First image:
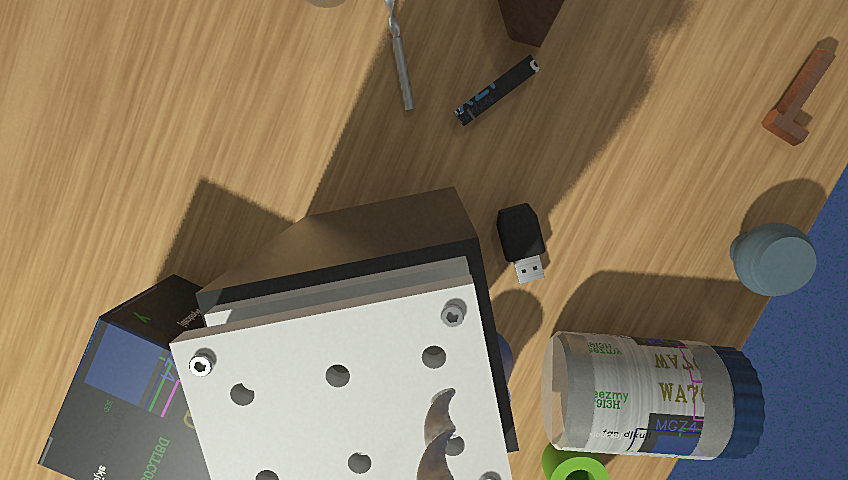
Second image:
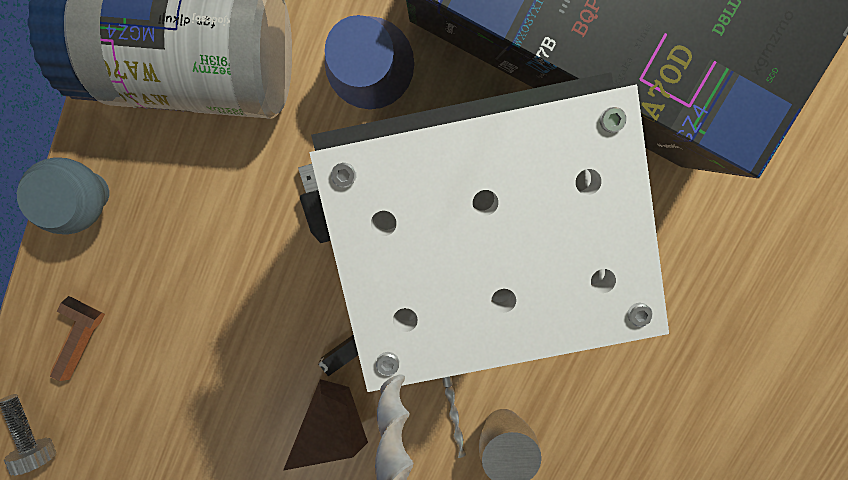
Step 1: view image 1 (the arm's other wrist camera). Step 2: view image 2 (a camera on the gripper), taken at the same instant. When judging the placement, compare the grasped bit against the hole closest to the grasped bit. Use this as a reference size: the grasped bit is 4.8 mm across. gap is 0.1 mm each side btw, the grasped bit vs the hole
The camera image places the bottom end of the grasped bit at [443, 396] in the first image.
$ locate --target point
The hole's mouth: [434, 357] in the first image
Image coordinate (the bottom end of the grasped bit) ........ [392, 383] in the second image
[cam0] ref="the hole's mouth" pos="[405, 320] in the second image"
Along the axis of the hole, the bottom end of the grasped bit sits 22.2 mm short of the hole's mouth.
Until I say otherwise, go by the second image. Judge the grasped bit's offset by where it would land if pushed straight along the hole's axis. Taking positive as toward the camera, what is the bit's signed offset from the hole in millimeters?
-3 mm
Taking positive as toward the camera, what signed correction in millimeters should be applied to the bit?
+3 mm
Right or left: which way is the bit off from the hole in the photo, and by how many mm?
Left, 1 mm
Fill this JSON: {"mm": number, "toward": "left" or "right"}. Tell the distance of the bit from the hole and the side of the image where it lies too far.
{"mm": 1, "toward": "left"}
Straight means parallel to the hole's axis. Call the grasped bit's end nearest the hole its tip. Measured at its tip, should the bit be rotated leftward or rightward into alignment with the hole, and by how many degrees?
Rightward, 4°
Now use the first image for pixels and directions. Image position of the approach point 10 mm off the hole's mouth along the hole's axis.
[434, 379]
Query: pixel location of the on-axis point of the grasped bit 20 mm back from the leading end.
[436, 471]
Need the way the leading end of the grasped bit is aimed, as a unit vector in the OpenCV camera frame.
[0.07, -0.18, 0.98]
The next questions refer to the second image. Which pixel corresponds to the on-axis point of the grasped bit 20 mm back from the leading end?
[394, 456]
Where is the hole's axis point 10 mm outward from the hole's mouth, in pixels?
[403, 338]
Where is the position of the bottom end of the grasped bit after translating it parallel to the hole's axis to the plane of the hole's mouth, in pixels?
[399, 333]
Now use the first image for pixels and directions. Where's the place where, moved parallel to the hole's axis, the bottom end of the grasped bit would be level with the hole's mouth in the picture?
[439, 344]
